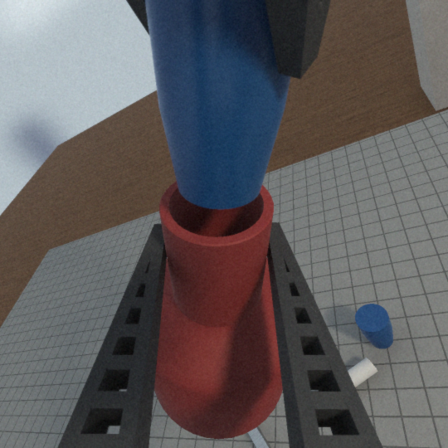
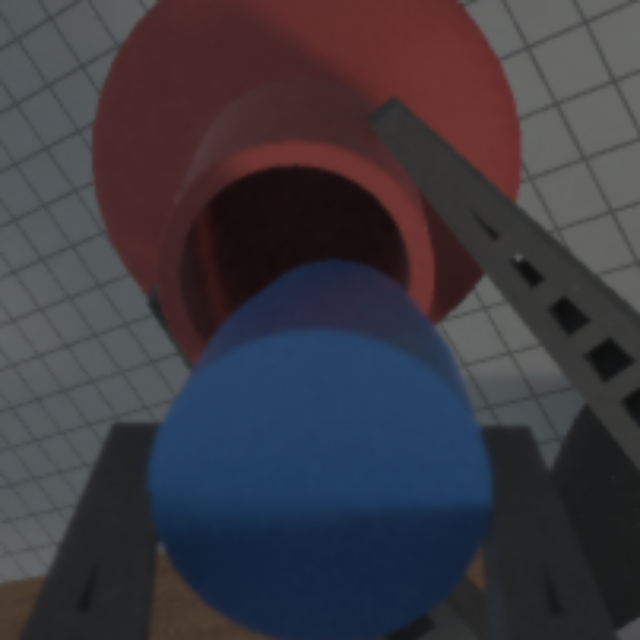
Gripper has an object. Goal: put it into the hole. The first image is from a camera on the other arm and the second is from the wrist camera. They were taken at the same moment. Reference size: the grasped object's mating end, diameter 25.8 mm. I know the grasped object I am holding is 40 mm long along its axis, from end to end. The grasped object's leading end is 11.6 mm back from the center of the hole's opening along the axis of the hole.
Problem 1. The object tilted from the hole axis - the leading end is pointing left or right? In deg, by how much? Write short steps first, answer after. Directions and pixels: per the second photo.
Leading end at (334, 351)
30 mm back along its center line: (323, 449)
If it were straight, that would be at (333, 474)
The difference has a component of 11.8 px left
At about 11.49 px/mm, that's 11.8 / 11.49 = 1.0 mm
Its back end leans asin(1.0 / 30) = 2° that way, so its leading end points right
So: 2 deg right
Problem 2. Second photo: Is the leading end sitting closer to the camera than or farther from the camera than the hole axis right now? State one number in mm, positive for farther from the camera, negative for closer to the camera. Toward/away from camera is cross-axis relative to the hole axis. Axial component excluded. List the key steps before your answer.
The second photo: leading end at (334, 351), hole at (294, 278)
The first photo: leading end at (219, 184), hole at (216, 202)
Let g be the gap along the axis, d the offset away from the second photo's camera, and s the offset to the right in the second photo
s ≈ 4.9 mm
In the second photo it looks 7.4 mm out along the axis: 0.31 g + 0.95 d - 0.05 s = 7.4
In the first photo it looks 4.5 mm out along the axis: 0.75 g - 0.49 d - 0.44 s = 4.5
Solving: g = 11.6 mm, d = 4.2 mm
So: 4.2
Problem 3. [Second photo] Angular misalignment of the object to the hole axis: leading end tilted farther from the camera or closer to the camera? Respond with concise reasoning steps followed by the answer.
If it were straight, the object would be seen about 21° from end-on
It's seen about 17° from end-on
Its back end leans 21 - 17 = 4° closer to the camera, so its leading end points farther from the camera
So: Farther
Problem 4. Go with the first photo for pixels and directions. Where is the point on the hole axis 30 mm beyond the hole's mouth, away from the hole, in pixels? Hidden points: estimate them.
(215, 99)
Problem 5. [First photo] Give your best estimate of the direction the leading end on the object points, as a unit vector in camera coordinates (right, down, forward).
[0.00, 0.76, 0.65]
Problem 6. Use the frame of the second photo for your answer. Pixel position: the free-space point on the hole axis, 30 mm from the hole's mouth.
(284, 376)
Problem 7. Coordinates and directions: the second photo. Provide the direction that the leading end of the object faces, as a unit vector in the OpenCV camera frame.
[0.06, -0.32, 0.94]
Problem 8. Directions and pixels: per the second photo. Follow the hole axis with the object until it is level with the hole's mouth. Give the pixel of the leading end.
(335, 315)
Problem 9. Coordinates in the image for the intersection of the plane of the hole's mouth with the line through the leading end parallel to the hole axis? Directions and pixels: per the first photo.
(219, 218)
